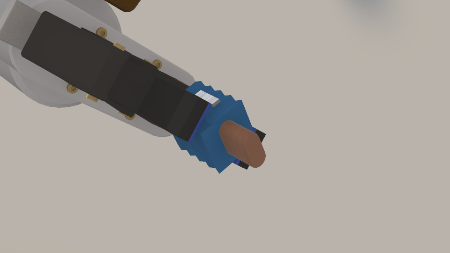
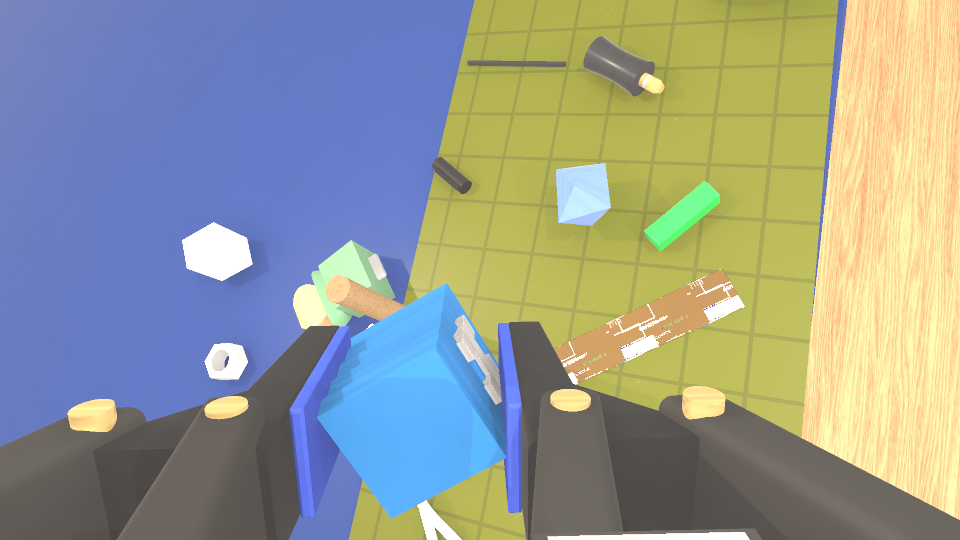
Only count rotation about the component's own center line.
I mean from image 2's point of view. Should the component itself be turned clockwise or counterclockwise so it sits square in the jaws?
clockwise
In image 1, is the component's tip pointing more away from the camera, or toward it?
toward
